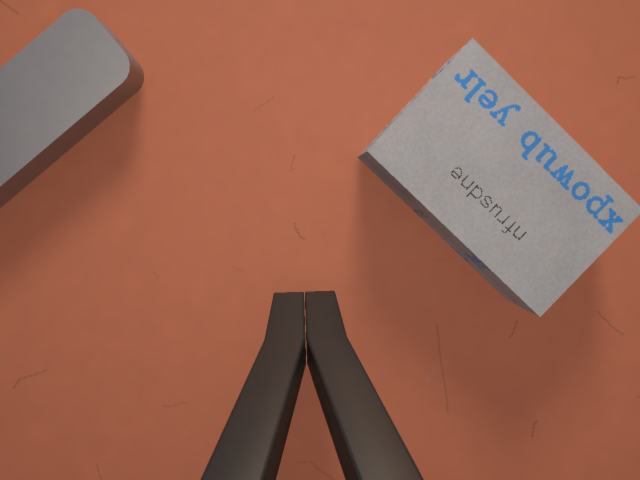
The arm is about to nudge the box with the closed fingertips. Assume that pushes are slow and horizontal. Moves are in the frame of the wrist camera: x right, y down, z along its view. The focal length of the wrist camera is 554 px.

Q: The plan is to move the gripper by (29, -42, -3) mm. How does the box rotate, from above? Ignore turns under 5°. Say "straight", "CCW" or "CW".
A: CW

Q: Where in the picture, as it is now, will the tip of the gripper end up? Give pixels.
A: (411, 152)

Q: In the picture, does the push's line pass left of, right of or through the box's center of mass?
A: Left of it

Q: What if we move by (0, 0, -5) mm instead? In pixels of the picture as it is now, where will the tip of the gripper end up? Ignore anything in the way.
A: (304, 308)

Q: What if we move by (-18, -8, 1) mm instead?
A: (239, 276)

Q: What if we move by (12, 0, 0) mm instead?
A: (347, 306)

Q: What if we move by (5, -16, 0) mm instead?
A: (323, 248)
